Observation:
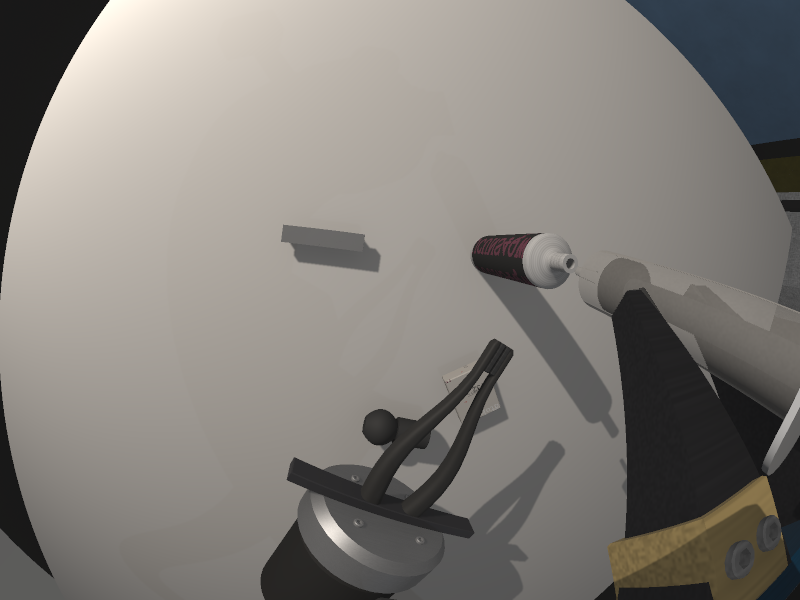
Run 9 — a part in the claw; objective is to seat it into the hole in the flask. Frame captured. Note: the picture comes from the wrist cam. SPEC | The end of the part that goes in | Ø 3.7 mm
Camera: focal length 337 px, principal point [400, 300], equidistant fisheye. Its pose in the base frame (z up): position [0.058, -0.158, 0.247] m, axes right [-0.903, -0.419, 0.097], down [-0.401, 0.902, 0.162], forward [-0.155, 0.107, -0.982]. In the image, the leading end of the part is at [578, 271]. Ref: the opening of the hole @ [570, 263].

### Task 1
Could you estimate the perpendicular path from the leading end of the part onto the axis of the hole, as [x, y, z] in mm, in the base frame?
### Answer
[-5.1, -4.2, 0.0]
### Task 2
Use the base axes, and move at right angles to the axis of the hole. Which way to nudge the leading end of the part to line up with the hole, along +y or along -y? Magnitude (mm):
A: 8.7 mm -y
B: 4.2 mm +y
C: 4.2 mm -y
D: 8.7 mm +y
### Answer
C
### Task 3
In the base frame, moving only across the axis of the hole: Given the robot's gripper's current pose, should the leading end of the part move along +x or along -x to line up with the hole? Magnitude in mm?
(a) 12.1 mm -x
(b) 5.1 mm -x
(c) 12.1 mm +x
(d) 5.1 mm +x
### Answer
b
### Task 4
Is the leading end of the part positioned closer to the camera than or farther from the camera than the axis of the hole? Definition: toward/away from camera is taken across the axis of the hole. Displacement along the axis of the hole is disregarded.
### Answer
closer
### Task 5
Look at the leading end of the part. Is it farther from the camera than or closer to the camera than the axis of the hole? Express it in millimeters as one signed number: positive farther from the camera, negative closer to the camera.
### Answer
-6.2
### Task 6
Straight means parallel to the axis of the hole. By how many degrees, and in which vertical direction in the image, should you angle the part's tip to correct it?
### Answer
6° down
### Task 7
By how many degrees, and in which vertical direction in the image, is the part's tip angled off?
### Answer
6° up
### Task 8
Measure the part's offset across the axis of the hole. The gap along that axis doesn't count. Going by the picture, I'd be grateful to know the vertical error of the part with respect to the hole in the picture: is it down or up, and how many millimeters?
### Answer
Down, 2.2 mm
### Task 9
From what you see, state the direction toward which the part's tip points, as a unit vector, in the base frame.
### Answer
[0.06, -0.10, -0.99]
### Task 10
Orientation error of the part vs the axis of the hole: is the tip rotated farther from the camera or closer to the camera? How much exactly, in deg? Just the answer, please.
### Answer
closer, 1 degree
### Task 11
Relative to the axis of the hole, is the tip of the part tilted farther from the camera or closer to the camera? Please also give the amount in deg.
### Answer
closer, 1 degree
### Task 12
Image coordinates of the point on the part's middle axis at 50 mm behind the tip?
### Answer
[696, 318]
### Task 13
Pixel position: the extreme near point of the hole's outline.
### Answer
[566, 263]
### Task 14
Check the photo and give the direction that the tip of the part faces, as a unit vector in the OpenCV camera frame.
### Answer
[-0.11, -0.27, 0.96]
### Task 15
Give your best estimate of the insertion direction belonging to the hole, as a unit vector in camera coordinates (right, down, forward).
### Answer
[-0.10, -0.16, 0.98]
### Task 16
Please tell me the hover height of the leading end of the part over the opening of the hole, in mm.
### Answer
14.1 mm
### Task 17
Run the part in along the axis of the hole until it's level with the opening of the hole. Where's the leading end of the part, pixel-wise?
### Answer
[556, 267]
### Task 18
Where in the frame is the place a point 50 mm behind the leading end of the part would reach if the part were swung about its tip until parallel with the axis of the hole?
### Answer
[699, 292]
